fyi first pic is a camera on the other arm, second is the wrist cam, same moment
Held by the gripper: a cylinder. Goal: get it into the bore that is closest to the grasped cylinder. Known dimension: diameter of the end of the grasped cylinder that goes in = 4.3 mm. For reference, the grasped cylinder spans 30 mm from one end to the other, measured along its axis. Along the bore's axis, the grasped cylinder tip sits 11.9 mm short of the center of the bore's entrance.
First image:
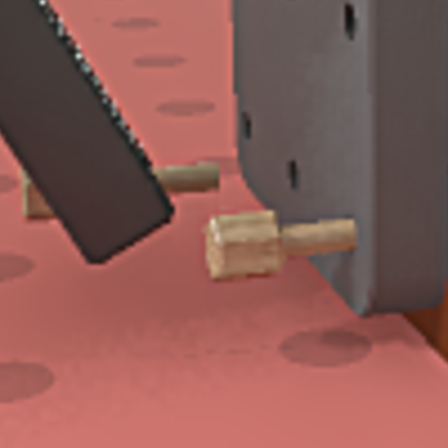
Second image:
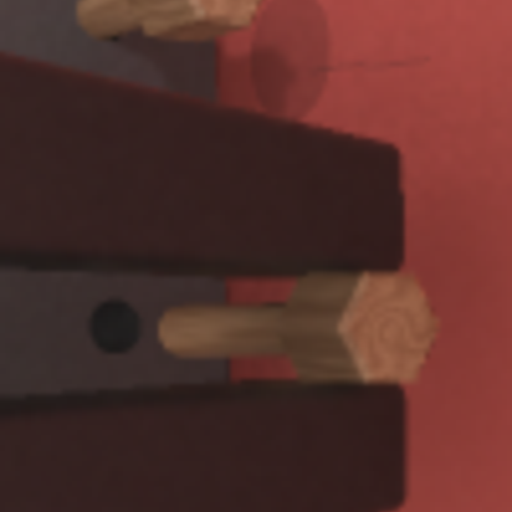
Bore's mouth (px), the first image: [293, 174]
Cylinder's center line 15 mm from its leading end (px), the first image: [120, 184]
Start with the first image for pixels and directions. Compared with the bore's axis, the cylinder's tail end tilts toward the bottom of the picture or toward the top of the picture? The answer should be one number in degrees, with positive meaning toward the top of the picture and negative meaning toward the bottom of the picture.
1
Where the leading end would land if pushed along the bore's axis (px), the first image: [291, 169]
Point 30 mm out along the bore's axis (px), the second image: [311, 303]
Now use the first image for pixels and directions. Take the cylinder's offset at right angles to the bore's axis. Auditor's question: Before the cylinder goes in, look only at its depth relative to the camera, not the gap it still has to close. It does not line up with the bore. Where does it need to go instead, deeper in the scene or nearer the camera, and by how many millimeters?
Nearer the camera, 0.8 mm
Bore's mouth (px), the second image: [115, 327]
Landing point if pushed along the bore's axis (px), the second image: [109, 338]
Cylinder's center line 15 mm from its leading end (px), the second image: [281, 328]
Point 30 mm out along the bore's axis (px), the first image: [102, 194]
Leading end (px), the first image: [217, 176]
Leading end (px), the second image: [181, 330]
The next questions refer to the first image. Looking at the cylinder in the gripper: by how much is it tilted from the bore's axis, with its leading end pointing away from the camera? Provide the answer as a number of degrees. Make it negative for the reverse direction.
-3
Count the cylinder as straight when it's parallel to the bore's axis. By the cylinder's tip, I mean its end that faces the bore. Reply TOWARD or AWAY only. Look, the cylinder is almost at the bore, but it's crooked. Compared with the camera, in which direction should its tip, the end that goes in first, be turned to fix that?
AWAY
